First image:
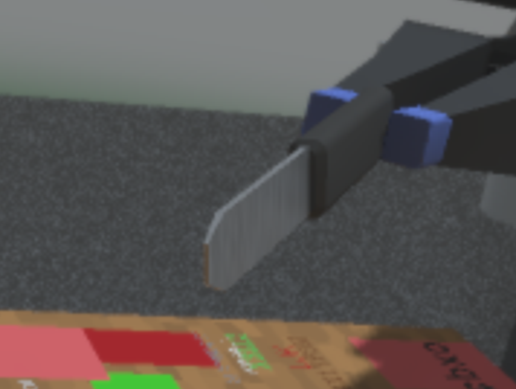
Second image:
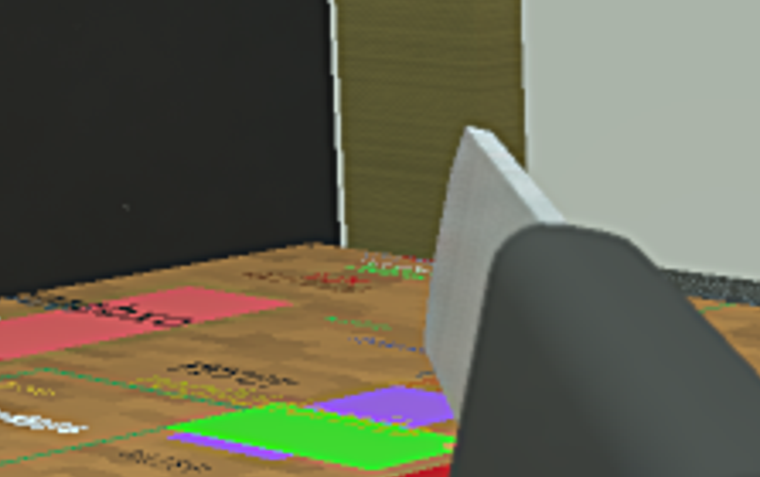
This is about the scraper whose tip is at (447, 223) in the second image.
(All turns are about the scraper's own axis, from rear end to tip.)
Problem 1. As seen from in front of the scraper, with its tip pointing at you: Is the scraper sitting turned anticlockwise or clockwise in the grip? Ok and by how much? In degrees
anticlockwise, 12°
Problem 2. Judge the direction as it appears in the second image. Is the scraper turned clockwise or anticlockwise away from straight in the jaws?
clockwise
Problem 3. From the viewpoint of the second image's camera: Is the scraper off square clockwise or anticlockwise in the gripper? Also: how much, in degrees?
clockwise, 12°
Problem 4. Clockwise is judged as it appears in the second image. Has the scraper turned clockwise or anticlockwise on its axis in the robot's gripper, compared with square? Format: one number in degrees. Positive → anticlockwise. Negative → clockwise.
-12
